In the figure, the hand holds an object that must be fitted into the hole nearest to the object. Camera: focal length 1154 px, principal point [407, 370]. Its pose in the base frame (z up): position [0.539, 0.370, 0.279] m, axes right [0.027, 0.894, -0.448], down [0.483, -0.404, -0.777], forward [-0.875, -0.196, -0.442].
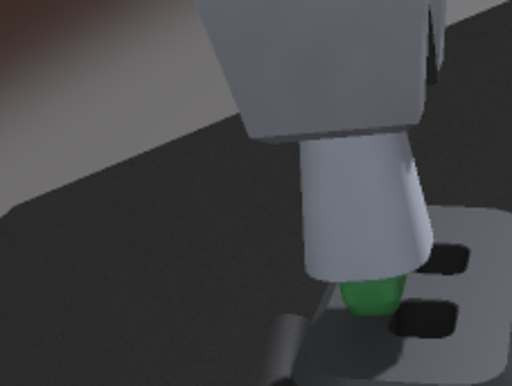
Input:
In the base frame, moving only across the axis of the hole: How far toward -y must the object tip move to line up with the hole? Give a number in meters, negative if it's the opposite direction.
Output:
-0.0046
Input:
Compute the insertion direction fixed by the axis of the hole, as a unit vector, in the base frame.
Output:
[0.00, -0.45, -0.89]
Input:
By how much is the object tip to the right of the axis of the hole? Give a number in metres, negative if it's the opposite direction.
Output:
-0.0052
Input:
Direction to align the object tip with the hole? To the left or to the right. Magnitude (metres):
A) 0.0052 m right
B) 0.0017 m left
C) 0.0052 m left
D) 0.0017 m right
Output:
A
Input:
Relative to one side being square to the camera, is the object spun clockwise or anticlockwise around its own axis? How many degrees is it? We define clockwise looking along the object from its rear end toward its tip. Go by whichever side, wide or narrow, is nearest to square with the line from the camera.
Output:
12 deg clockwise
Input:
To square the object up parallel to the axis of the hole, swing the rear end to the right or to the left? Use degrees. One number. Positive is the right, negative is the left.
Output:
7
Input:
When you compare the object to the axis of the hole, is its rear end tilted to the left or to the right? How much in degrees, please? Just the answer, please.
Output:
7 deg left
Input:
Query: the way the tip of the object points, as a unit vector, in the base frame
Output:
[0.01, -0.33, -0.94]
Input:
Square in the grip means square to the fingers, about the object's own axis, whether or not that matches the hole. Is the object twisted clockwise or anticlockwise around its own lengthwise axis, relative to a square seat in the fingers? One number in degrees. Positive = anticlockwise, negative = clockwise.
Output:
0
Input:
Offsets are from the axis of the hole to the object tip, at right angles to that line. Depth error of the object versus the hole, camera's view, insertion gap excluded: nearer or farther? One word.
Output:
farther
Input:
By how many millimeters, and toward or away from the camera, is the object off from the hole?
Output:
1.2 mm away from the camera.
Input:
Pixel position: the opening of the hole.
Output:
[423, 317]
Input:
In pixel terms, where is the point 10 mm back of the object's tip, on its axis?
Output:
[365, 218]
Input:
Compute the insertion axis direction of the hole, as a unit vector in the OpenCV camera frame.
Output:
[0.00, 0.88, 0.48]
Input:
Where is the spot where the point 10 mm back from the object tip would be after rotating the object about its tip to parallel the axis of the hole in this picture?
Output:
[376, 218]
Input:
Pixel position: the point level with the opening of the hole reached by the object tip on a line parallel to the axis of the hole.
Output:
[377, 313]
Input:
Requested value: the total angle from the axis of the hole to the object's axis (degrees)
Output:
7
